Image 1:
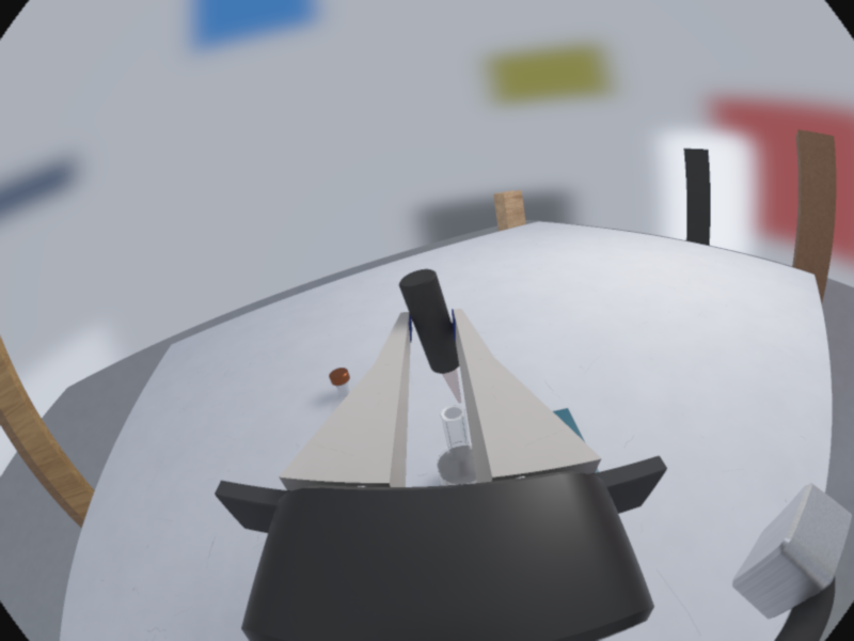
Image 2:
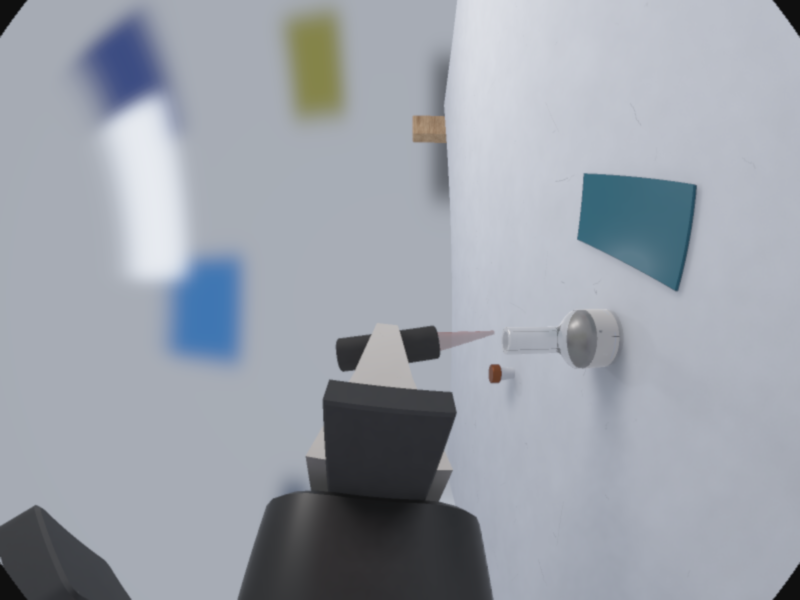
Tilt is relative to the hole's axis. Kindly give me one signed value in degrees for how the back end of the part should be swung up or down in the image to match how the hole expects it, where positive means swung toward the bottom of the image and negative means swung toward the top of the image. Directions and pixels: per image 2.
-9°
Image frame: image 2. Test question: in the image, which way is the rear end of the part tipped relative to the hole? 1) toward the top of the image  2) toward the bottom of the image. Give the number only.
2
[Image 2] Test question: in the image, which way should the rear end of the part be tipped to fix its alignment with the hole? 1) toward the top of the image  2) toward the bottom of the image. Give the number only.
1
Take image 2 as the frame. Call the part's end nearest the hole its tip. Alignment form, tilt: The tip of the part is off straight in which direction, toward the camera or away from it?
The tip is off straight by 3° away from the camera.
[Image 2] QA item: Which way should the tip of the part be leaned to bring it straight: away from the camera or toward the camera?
The tip should be leaned 3° toward the camera.
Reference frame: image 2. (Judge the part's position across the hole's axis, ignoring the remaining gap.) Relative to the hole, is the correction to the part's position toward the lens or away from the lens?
Away from the lens
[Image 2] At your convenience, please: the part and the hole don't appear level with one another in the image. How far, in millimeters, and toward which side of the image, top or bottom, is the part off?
Toward the top, 5.3 mm
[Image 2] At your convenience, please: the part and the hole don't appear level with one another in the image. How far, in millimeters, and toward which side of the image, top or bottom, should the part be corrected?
Toward the bottom, 5.3 mm
